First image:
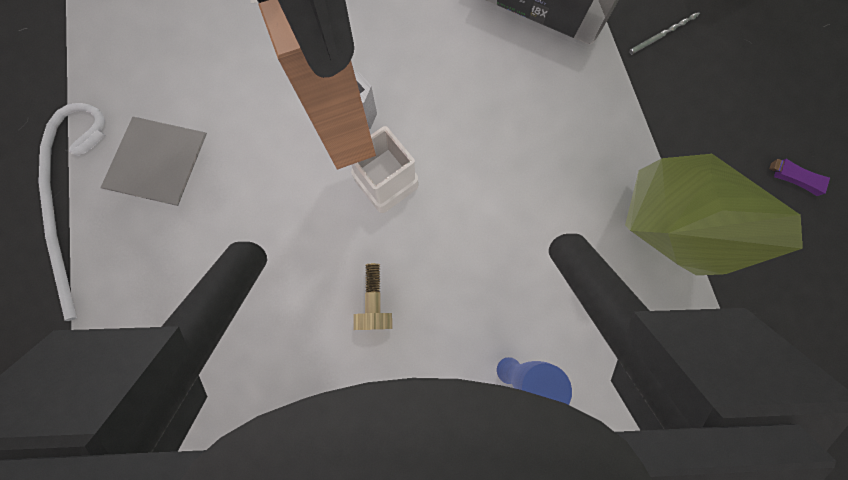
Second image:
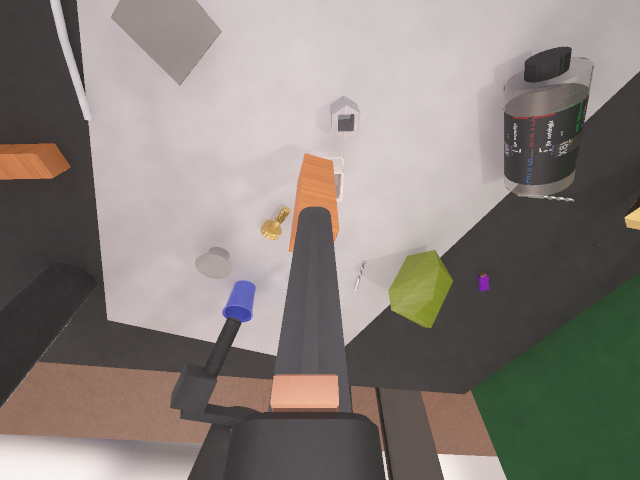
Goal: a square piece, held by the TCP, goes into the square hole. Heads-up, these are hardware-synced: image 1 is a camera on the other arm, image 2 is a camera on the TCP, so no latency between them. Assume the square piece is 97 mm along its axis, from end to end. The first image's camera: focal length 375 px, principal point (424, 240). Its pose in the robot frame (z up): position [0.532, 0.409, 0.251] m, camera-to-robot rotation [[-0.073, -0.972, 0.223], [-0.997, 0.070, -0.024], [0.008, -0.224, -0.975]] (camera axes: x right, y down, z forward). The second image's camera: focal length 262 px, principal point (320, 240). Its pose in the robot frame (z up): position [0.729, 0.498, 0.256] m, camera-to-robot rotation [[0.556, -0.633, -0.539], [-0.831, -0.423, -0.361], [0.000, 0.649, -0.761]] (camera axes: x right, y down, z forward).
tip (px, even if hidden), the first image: (350, 145)
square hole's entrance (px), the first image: (380, 157)
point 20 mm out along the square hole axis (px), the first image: (376, 141)
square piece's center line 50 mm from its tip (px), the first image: (330, 96)
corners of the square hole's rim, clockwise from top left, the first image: (350, 153), (384, 130), (409, 160), (375, 185)
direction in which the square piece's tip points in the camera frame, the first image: [-0.01, 0.22, 0.97]
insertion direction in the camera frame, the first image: [-0.01, 0.22, 0.97]
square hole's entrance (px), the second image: (326, 187)
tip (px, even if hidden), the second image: (315, 169)
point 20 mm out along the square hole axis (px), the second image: (326, 198)
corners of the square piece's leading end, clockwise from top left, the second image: (305, 153), (331, 161), (323, 184), (299, 178)
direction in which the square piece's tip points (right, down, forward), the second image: [0.00, -0.65, 0.76]
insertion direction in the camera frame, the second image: [0.00, -0.65, 0.76]
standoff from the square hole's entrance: 0.2 mm
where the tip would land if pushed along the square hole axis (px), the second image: (315, 169)
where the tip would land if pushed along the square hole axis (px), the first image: (350, 145)
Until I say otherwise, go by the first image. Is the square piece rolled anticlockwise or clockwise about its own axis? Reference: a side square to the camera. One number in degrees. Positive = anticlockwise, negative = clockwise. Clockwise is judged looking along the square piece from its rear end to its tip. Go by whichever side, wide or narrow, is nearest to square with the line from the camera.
0
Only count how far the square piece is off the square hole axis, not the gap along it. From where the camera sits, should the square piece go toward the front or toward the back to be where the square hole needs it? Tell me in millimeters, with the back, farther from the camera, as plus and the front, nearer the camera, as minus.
-12.7 mm
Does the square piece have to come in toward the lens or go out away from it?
in
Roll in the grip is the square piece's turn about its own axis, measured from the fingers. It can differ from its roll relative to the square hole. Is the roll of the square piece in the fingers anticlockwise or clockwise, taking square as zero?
clockwise
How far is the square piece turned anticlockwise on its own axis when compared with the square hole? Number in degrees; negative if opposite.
-16
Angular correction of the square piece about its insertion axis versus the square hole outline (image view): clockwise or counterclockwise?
counterclockwise
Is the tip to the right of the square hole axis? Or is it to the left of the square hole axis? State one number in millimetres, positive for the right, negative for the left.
-15.3
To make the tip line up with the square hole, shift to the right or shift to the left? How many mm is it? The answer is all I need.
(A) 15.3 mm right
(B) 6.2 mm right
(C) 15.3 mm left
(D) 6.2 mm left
A
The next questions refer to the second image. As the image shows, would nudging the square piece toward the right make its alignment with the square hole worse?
No
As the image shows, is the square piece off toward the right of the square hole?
No
